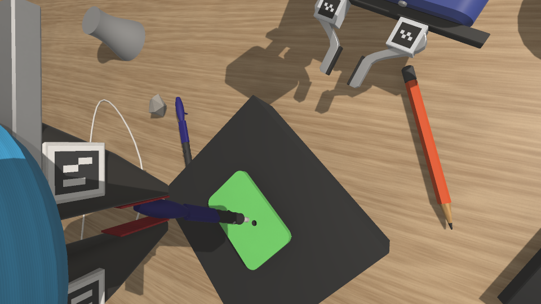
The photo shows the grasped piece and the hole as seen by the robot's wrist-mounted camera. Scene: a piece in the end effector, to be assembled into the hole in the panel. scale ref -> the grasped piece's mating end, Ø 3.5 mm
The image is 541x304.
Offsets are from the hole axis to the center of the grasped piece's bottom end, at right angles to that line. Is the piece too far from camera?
No
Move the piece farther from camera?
Yes
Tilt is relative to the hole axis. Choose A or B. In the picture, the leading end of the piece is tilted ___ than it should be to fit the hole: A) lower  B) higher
A
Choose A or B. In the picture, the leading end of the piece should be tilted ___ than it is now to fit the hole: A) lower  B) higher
B
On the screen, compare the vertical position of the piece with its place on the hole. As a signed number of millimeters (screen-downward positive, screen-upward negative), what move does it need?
+3.6 mm
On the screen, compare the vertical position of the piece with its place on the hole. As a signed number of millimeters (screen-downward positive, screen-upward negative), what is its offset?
-3.6 mm
